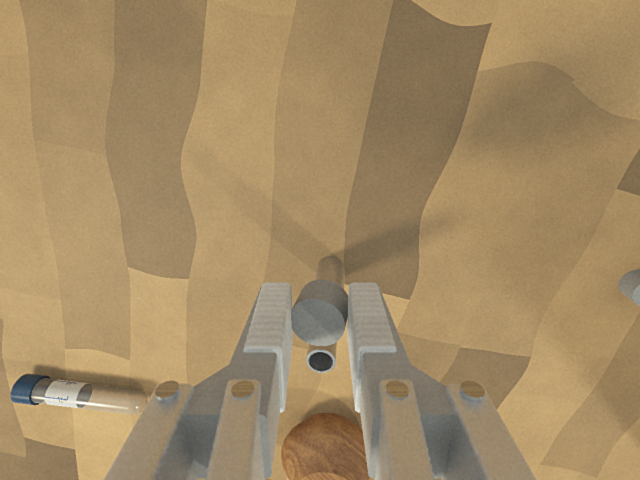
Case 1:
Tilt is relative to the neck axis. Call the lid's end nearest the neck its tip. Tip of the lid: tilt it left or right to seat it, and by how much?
Left by 8°
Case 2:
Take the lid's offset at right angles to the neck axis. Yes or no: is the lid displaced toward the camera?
Yes
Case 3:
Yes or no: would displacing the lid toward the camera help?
No
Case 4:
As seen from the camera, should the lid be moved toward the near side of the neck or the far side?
far
